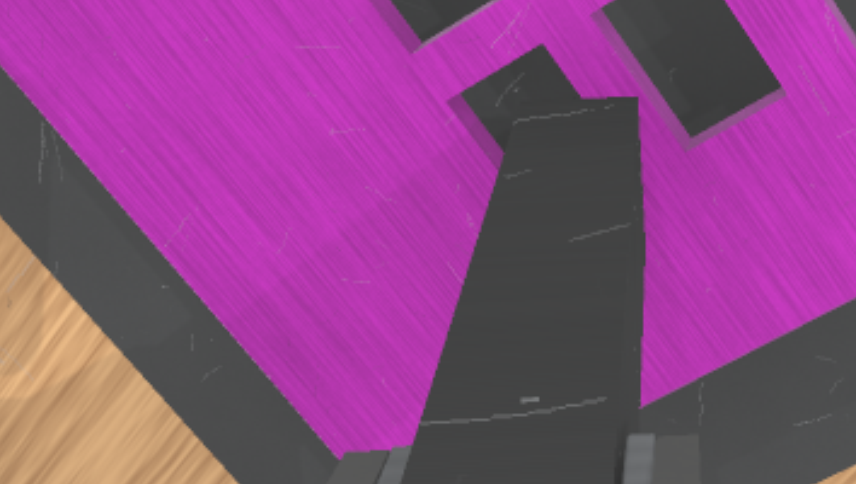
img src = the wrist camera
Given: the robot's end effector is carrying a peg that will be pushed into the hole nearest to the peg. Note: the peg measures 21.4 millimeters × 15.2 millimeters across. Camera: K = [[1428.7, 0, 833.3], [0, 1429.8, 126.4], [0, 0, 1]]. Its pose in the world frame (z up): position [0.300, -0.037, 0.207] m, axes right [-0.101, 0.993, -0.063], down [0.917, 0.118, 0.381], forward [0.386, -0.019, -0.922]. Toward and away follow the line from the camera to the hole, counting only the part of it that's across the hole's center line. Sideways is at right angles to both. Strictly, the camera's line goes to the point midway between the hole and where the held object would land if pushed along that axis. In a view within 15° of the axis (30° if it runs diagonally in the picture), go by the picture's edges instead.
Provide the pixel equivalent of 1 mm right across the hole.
7.4
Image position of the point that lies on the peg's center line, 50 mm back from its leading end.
(558, 347)
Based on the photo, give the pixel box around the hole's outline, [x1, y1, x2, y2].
[445, 42, 639, 232]
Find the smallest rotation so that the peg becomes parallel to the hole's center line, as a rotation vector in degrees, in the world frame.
[10, 5, 0]
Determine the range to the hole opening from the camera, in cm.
19.9 cm
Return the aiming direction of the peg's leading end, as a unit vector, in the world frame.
[0.08, -0.17, -0.98]
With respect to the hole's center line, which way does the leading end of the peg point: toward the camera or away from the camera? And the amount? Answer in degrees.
Away, 8°
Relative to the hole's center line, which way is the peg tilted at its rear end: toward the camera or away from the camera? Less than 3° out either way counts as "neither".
Toward
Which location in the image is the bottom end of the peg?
(584, 173)
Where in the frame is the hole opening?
(542, 140)
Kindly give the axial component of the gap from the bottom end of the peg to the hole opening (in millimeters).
5 mm
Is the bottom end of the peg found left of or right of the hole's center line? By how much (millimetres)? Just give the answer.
Right, 7 mm
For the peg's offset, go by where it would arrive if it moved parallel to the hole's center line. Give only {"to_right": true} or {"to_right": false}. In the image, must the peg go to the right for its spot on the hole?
{"to_right": false}
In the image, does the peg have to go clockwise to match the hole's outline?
No.
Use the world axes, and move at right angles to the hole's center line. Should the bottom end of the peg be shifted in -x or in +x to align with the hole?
-x
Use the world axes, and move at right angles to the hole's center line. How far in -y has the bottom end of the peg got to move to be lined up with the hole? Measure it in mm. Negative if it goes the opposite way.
7
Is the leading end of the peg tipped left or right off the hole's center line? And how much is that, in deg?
Left, 7°
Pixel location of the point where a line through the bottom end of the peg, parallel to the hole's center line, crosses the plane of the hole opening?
(592, 159)
